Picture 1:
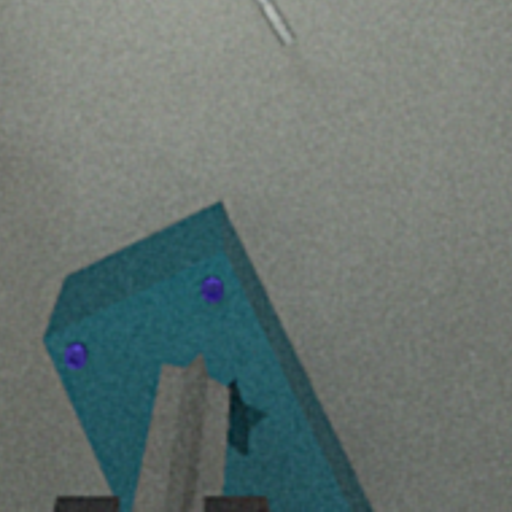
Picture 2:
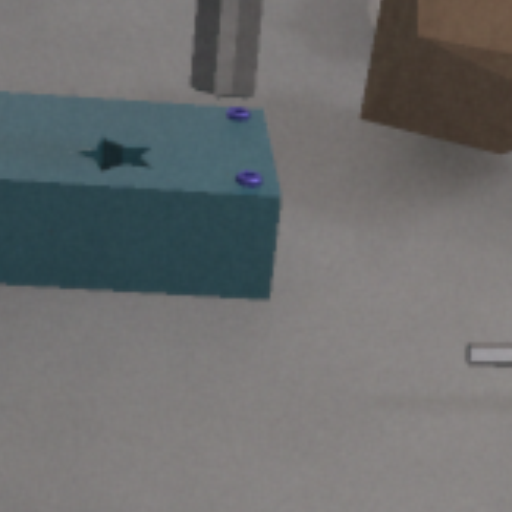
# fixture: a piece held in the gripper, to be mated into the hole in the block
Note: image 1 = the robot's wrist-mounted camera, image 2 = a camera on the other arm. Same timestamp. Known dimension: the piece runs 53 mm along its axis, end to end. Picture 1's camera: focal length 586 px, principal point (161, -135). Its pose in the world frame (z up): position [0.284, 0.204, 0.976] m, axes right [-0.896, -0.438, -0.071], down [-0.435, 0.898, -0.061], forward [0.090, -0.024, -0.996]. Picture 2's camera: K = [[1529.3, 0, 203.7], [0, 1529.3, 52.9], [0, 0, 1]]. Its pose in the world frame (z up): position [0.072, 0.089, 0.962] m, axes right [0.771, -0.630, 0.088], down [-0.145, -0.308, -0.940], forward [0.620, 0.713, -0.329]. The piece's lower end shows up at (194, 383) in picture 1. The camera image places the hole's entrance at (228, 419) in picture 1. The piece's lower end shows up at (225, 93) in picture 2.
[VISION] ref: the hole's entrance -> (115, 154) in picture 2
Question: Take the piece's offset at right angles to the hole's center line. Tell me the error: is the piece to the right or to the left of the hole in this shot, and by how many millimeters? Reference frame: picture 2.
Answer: To the right, 19 millimeters

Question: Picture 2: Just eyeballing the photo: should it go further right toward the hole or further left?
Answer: It should go further left.

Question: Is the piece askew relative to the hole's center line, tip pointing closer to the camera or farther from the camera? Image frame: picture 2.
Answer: closer

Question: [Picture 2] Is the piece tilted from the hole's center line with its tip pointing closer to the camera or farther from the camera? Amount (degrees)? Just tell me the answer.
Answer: 7° closer

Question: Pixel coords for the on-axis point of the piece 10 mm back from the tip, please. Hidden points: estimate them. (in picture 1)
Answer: (186, 436)

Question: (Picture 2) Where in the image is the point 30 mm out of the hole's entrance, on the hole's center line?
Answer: (127, 0)

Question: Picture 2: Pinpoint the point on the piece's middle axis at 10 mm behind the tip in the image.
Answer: (229, 39)

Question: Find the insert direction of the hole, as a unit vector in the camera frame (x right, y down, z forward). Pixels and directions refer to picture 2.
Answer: [-0.09, 0.94, 0.33]

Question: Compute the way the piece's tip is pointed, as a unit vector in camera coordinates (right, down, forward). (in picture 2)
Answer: [-0.08, 0.97, 0.21]

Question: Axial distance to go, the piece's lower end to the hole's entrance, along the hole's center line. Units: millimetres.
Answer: 14 mm

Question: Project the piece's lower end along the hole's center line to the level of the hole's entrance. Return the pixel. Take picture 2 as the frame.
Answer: (218, 165)

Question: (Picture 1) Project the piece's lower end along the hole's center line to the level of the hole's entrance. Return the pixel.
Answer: (195, 326)
